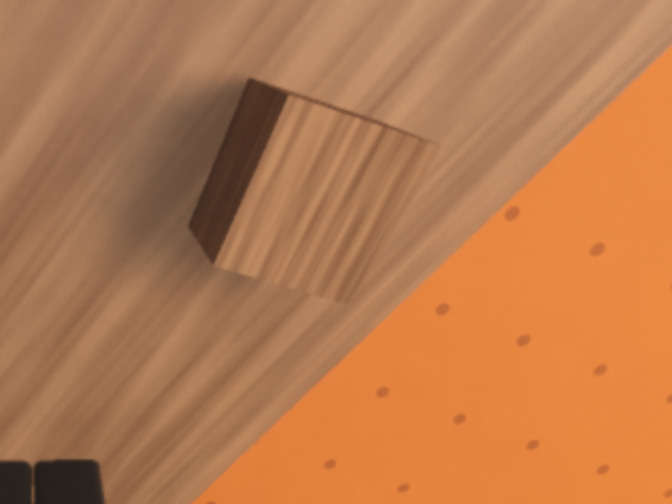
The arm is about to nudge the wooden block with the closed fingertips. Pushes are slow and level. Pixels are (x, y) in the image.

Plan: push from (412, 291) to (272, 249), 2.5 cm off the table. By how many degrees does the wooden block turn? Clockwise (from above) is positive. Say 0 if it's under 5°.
41
